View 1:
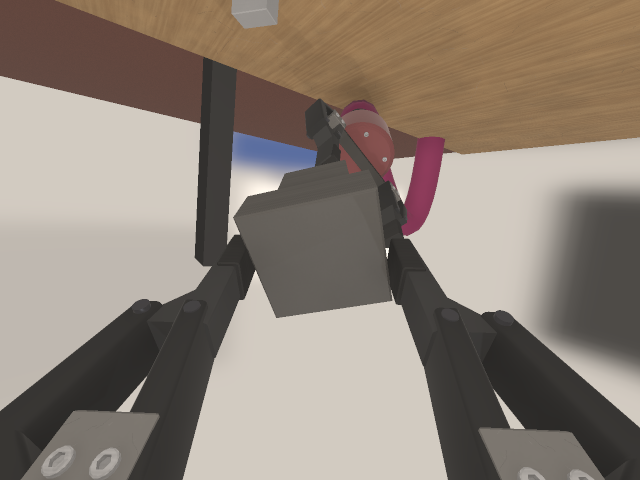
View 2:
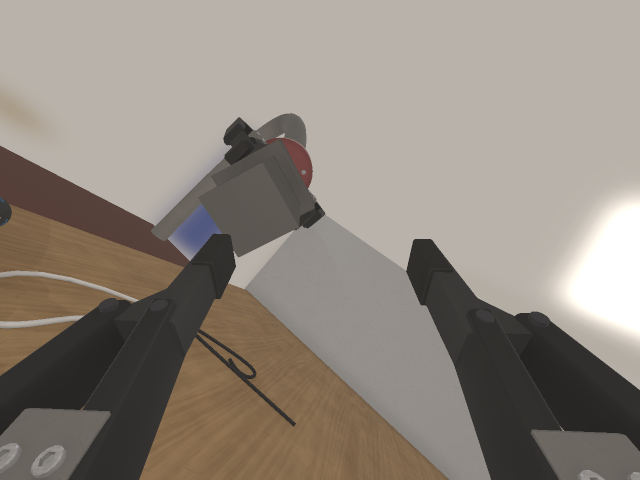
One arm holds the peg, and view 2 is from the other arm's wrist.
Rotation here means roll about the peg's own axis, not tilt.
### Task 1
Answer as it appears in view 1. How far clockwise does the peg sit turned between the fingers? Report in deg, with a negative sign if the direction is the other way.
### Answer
-14
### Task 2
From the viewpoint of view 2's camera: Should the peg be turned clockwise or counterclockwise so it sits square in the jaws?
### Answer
Counterclockwise
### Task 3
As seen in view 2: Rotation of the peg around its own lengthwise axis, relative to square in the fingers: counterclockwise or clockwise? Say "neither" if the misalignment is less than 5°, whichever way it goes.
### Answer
Clockwise
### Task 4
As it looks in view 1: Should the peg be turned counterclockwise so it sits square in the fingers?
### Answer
No
